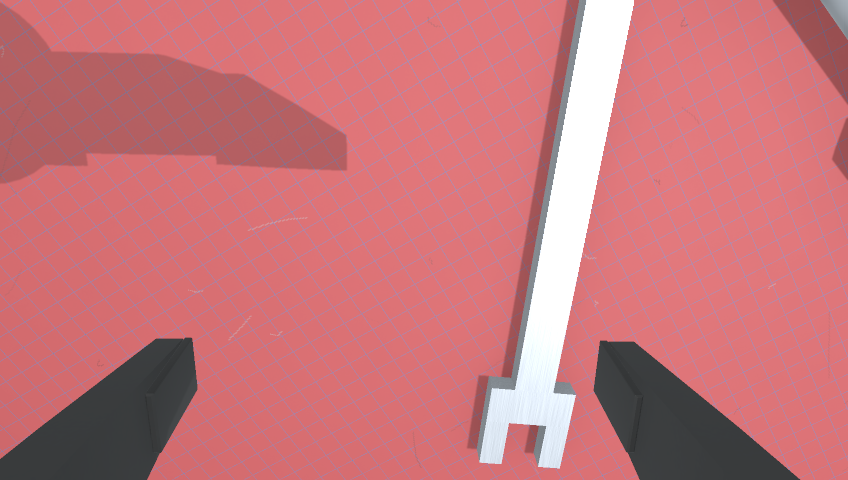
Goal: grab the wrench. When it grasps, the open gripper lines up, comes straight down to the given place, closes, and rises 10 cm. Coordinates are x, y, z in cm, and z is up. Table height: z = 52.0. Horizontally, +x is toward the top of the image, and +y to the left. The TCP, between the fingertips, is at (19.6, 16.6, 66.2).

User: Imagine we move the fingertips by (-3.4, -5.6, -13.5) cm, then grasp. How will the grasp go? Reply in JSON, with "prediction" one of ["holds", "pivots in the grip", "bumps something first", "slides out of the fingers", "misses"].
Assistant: {"prediction": "holds"}
